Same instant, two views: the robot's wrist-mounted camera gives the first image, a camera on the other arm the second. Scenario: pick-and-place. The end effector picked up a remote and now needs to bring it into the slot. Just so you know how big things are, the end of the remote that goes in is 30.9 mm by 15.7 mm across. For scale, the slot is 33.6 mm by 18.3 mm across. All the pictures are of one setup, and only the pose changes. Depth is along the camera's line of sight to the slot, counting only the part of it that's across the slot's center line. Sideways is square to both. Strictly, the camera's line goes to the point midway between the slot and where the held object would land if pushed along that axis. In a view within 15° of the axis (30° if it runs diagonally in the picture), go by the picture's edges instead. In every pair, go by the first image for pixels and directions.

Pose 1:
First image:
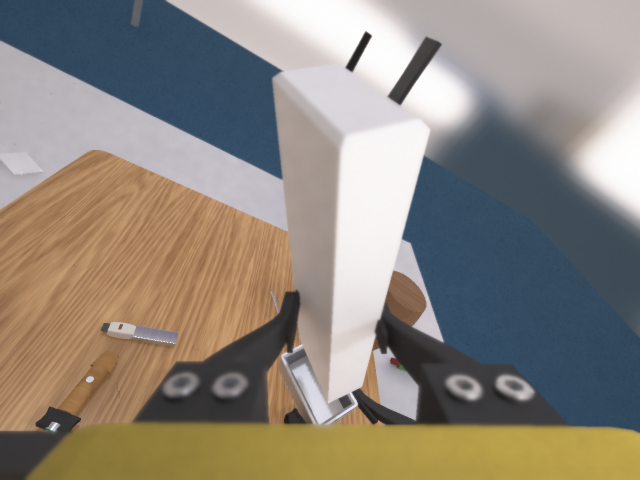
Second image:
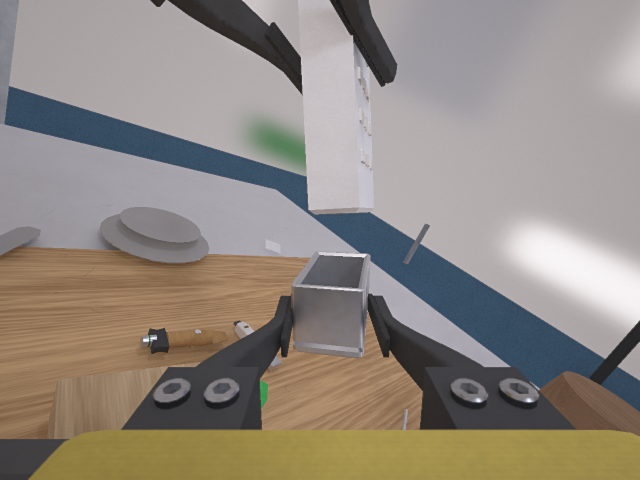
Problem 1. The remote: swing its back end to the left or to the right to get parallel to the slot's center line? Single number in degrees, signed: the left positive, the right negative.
-10
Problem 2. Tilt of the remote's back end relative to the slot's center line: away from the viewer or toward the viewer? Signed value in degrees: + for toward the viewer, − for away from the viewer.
-1
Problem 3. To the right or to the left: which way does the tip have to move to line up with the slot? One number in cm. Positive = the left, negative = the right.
0.0
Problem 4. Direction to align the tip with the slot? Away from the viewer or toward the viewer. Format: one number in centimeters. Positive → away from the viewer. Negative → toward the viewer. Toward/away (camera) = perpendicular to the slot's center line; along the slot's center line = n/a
-0.3
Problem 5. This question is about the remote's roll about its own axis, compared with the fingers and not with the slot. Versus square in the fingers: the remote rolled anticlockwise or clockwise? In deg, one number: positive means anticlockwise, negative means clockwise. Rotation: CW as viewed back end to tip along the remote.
25
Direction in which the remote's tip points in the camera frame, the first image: [0.00, 0.69, 0.72]

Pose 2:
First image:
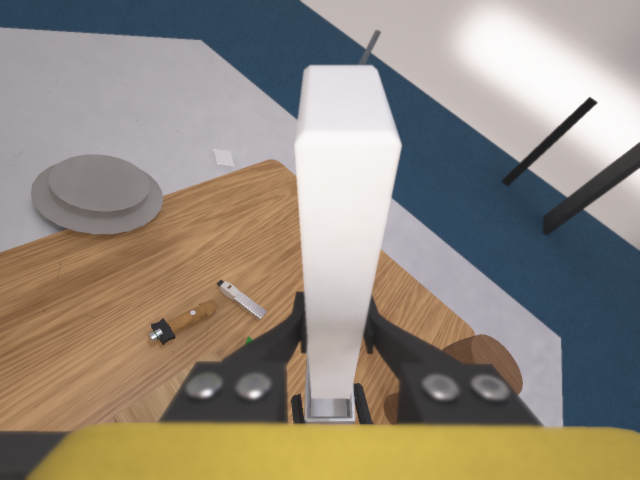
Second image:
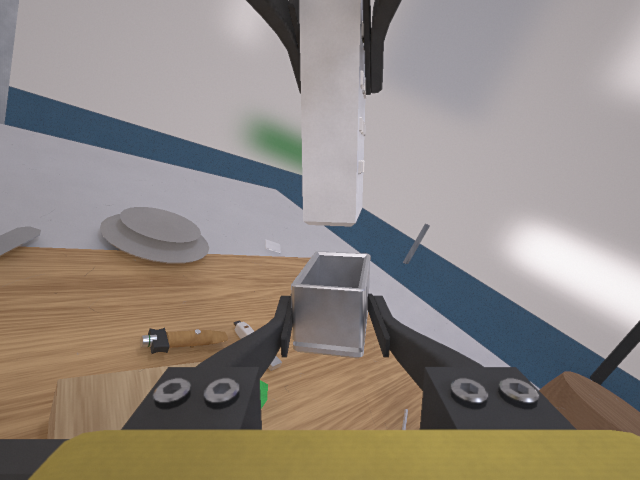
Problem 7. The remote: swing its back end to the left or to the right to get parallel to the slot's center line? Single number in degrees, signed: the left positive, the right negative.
0
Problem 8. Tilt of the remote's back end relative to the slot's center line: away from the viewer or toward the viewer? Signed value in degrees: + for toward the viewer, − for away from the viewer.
0
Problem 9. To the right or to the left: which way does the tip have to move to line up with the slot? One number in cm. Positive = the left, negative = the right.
0.0
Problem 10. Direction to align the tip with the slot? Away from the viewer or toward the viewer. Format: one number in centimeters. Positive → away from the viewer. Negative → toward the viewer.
0.0
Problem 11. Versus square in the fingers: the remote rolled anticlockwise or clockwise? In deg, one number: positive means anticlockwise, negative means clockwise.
0
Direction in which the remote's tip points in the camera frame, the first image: [0.00, 0.69, 0.72]

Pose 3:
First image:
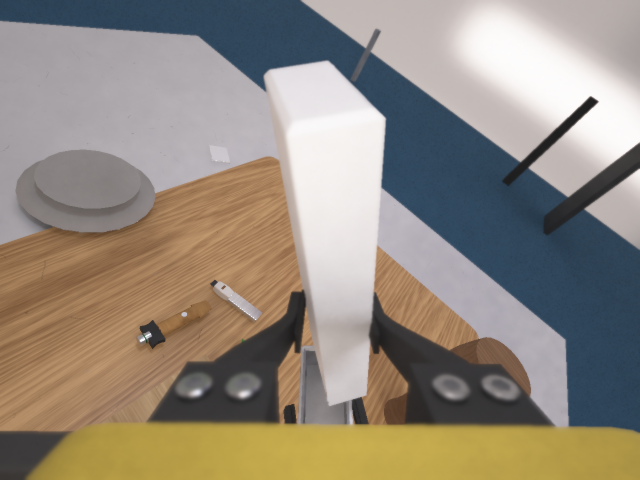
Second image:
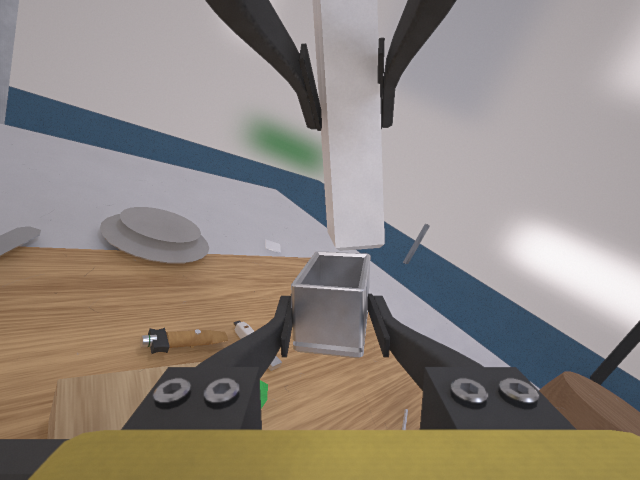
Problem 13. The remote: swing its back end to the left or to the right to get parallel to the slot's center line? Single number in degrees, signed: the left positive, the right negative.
-4
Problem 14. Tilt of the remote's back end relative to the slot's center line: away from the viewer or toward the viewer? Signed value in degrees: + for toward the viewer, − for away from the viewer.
-2
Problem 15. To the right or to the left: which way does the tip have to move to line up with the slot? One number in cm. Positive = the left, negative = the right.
0.5
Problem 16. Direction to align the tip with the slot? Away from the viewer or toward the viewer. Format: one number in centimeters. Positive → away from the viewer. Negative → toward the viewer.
-0.6
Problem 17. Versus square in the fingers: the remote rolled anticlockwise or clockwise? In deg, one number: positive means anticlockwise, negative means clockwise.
14
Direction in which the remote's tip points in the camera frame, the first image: [0.07, 0.72, 0.69]

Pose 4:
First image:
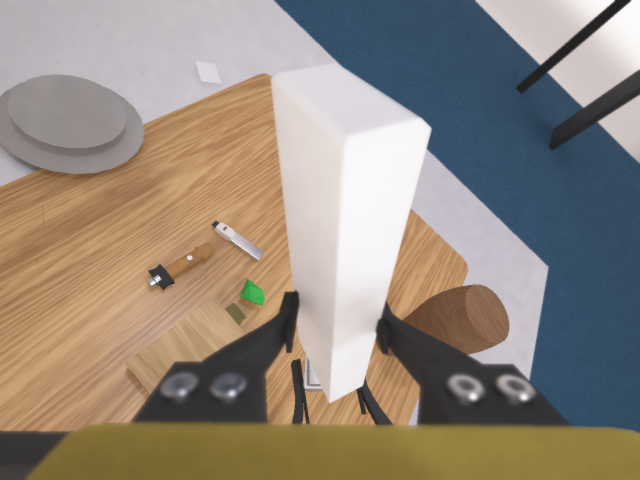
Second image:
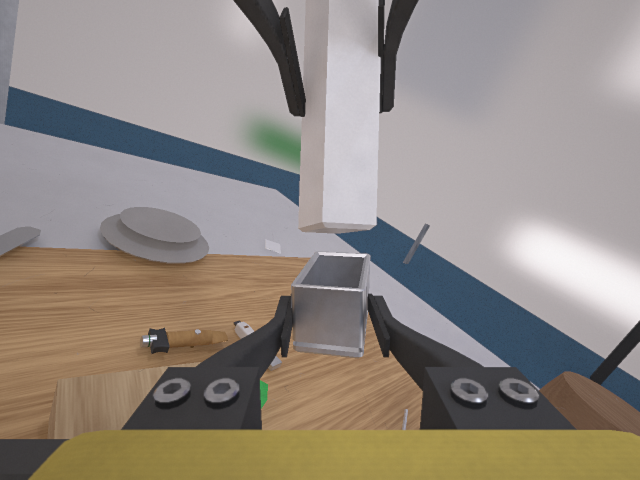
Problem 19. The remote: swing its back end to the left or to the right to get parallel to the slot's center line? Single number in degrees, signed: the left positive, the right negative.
-1
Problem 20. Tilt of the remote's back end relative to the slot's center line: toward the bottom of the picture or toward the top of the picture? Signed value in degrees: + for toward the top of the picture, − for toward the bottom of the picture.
16
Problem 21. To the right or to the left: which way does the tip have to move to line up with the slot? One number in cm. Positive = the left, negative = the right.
0.0
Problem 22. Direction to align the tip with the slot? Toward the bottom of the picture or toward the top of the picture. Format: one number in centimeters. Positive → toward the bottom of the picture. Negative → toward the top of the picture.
-0.9
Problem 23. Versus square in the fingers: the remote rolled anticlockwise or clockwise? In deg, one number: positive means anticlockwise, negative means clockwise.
27
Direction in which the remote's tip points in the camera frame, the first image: [0.00, 0.69, 0.72]

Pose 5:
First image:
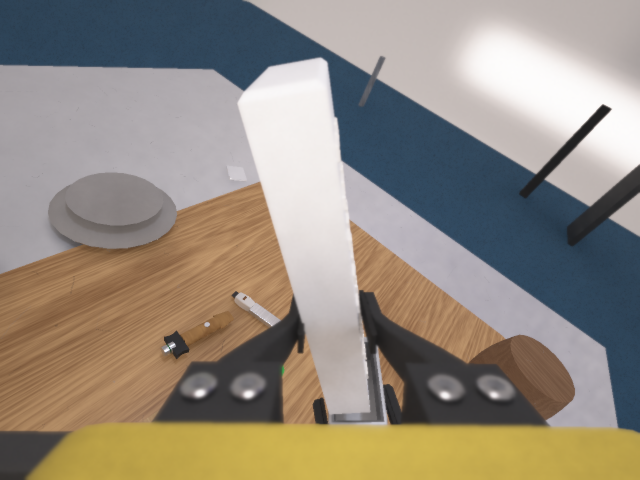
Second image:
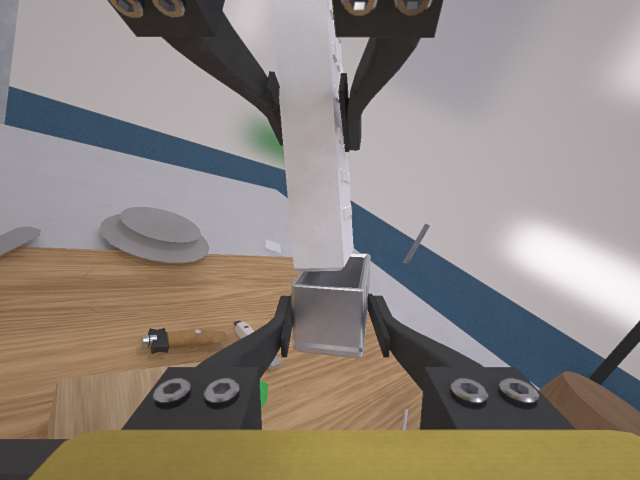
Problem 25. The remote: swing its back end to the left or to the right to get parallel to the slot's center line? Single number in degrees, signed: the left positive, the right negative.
-6
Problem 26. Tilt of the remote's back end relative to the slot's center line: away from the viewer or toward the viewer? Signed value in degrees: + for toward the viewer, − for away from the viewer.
-6
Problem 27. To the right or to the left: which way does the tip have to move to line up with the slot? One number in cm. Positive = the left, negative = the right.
-0.3
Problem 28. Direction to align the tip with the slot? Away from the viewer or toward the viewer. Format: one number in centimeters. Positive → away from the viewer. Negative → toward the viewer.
0.1
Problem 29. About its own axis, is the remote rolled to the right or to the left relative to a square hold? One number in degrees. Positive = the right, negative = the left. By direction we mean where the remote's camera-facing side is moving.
-1
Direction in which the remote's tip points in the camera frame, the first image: [0.16, 0.80, 0.58]

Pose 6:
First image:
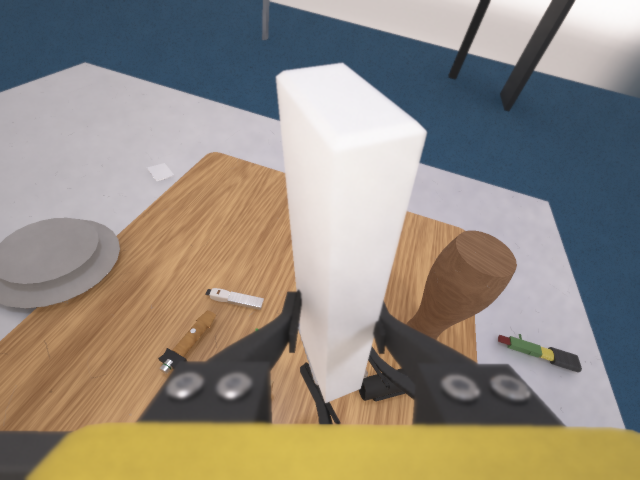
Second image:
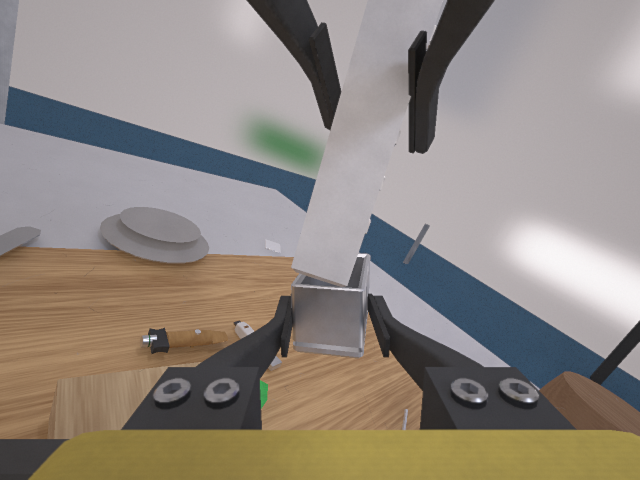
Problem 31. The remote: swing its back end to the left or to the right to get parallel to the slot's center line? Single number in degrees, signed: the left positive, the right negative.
14
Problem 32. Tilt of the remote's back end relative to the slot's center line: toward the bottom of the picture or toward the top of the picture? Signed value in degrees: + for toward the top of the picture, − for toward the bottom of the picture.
9
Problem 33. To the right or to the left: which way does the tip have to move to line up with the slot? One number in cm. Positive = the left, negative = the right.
0.3
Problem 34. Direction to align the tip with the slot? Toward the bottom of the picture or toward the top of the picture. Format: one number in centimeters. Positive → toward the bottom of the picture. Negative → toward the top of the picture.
-1.3
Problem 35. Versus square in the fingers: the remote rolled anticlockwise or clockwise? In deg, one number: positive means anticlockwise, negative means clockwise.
21
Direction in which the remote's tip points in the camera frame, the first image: [0.00, 0.69, 0.72]
